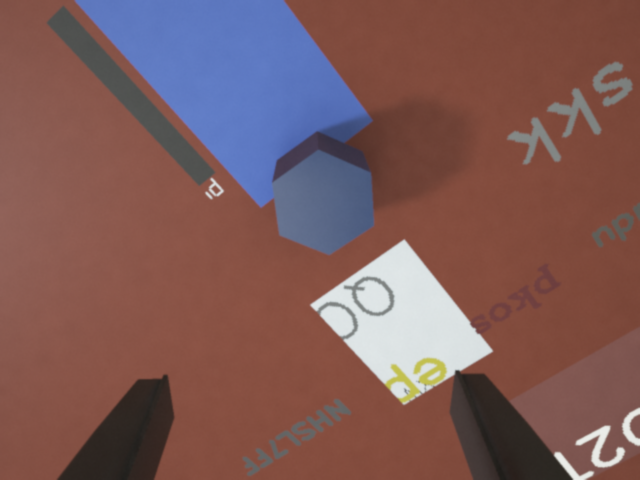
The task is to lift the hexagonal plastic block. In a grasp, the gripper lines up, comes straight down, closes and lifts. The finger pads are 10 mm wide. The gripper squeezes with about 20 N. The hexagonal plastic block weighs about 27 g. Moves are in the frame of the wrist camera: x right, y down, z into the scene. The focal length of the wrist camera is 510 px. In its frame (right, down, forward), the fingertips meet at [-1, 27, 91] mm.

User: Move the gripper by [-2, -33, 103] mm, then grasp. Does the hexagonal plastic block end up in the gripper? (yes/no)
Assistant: yes

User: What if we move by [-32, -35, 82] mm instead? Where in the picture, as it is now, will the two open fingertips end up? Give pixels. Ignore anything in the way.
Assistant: [147, 217] and [295, 215]
